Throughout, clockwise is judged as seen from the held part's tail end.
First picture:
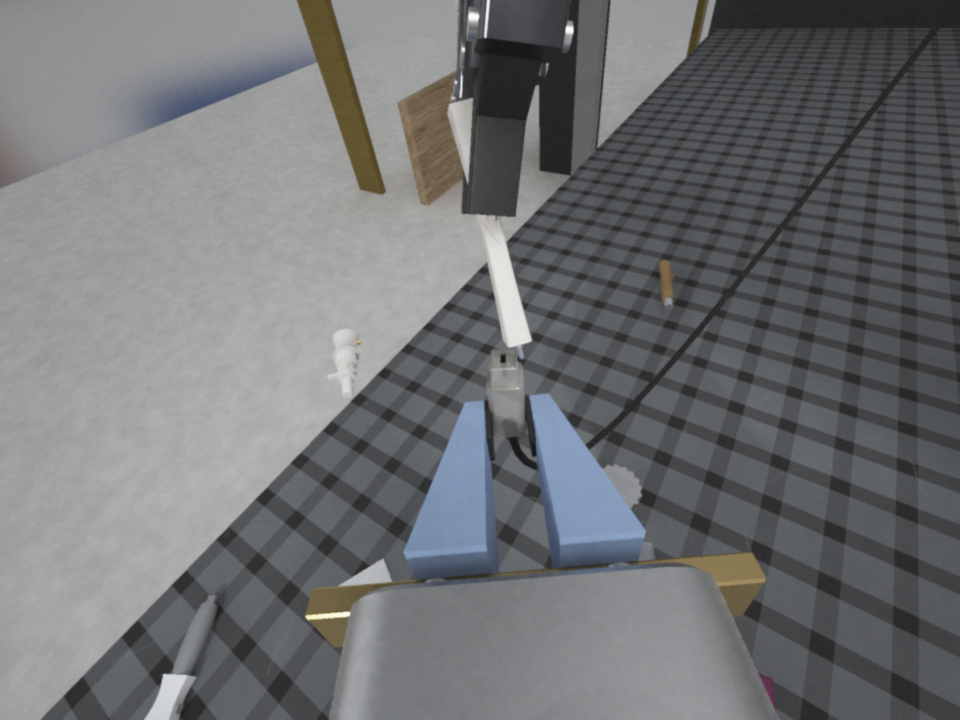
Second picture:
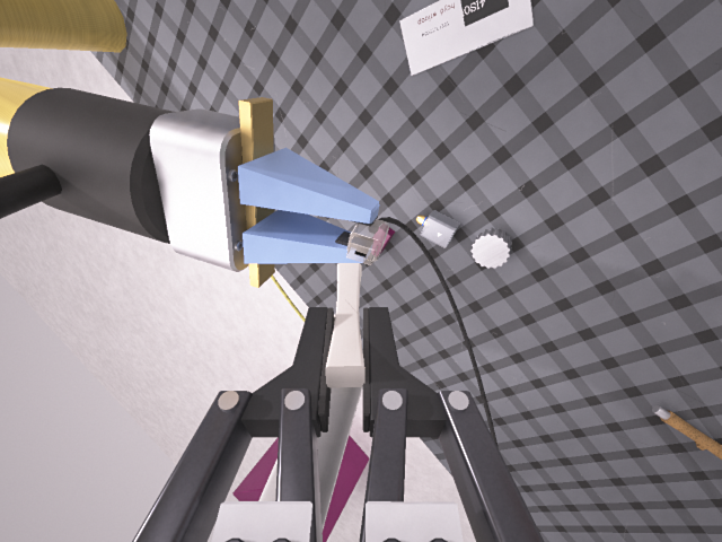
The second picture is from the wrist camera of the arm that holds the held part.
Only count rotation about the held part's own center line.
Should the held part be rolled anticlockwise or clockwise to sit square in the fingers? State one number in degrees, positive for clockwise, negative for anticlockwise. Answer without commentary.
0
